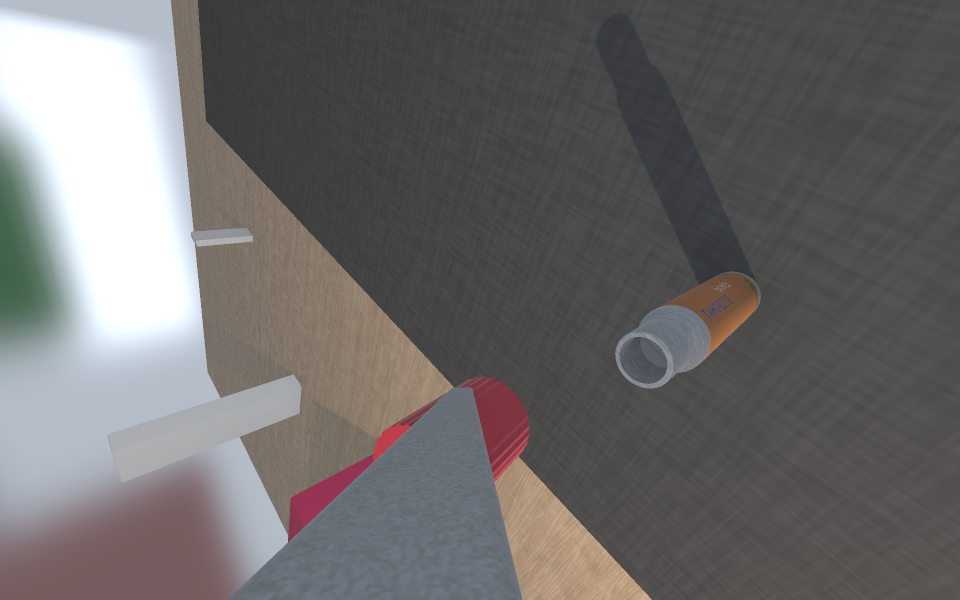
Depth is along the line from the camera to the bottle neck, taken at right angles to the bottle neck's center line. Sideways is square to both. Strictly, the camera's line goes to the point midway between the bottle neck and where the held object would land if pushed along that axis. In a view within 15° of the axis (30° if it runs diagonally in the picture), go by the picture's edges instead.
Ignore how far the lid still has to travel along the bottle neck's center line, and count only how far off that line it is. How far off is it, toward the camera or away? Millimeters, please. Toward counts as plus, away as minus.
-17.1 mm
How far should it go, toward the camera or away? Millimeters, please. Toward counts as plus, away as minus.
+17.1 mm
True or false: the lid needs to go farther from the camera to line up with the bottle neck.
False
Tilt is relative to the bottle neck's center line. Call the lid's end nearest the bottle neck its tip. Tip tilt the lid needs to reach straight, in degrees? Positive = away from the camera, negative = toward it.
-12.5°
